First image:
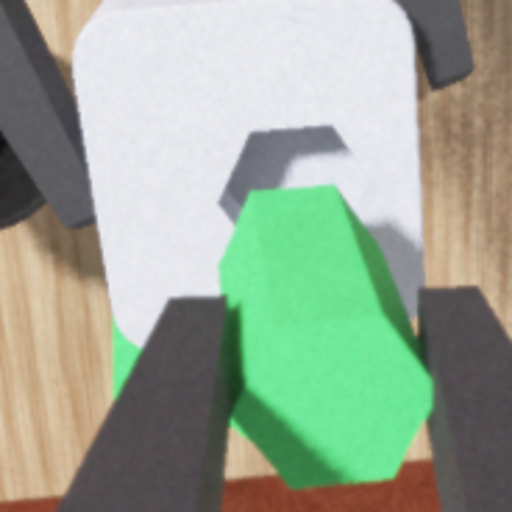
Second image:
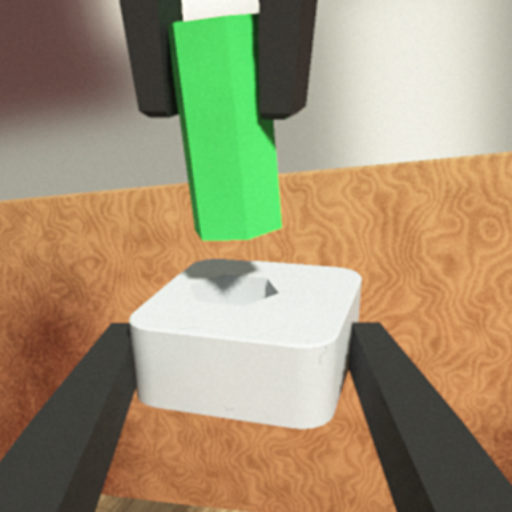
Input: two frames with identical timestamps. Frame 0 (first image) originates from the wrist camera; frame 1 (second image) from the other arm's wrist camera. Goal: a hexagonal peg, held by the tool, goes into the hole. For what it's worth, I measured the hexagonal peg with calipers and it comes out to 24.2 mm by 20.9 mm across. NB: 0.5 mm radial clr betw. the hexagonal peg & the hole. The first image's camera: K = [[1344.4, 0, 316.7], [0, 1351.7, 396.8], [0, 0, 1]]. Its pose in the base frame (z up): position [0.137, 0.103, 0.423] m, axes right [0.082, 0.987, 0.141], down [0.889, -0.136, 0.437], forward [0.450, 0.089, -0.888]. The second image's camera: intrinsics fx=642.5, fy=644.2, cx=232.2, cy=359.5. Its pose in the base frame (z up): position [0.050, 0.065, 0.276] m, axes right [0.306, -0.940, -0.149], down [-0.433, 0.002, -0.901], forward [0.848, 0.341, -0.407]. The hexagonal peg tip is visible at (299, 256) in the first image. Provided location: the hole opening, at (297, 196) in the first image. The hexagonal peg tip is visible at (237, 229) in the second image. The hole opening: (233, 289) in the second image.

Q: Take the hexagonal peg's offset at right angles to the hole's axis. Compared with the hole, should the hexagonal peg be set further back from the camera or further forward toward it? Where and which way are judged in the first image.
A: Further forward

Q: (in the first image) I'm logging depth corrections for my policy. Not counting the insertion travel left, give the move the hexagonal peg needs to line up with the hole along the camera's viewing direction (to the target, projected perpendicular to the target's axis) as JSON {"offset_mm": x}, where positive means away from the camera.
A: {"offset_mm": -4.0}

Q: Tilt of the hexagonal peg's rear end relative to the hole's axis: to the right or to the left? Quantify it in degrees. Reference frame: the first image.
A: right, 5 deg

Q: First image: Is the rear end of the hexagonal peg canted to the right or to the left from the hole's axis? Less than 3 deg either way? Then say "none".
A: right
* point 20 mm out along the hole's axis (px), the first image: (297, 242)
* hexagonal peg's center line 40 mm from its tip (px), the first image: (327, 371)
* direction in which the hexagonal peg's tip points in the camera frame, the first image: [-0.10, -0.44, 0.89]
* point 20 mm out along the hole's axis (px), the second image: (232, 214)
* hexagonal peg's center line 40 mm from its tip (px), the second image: (219, 61)
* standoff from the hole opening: 15.2 mm
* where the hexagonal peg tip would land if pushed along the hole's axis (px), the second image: (238, 284)
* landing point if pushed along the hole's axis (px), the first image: (299, 221)

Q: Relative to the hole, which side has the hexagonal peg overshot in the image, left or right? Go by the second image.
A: Right

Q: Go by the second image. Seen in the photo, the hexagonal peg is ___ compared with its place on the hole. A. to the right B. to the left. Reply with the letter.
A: A
